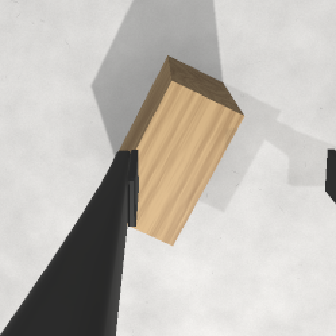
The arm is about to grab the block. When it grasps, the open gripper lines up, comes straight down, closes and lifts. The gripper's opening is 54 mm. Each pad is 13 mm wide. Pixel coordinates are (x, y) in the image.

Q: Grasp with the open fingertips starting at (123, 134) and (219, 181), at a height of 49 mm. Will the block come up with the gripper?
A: Yes.
